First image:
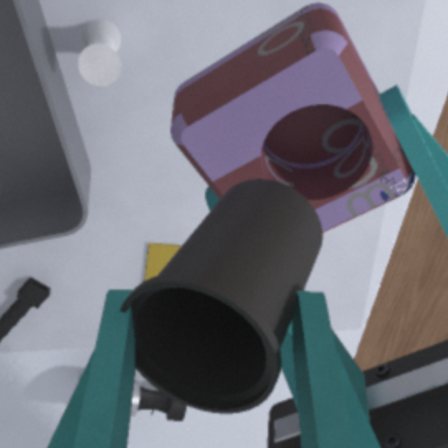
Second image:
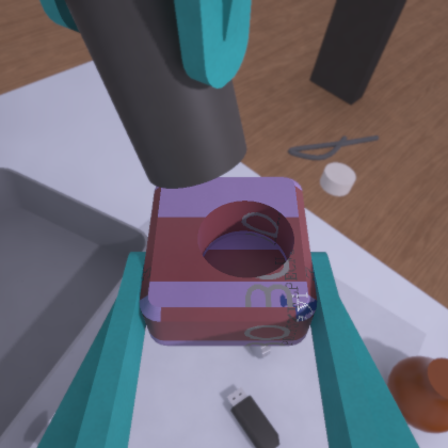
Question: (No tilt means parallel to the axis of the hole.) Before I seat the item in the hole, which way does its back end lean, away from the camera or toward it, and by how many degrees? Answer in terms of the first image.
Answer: Toward the camera, by 9 degrees.

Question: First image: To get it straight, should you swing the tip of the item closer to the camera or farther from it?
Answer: closer

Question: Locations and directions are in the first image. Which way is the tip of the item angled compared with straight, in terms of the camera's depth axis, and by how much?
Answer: Away from the camera, 9°

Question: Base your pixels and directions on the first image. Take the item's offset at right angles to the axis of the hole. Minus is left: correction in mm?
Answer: 12.1 mm

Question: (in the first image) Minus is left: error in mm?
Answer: -12.1 mm

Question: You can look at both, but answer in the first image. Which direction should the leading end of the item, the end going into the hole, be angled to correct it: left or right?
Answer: left

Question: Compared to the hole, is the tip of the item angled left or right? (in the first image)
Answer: Right.

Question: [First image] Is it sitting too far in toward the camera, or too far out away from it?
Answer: Too far out away from it

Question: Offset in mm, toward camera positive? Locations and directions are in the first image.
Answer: -0.8 mm
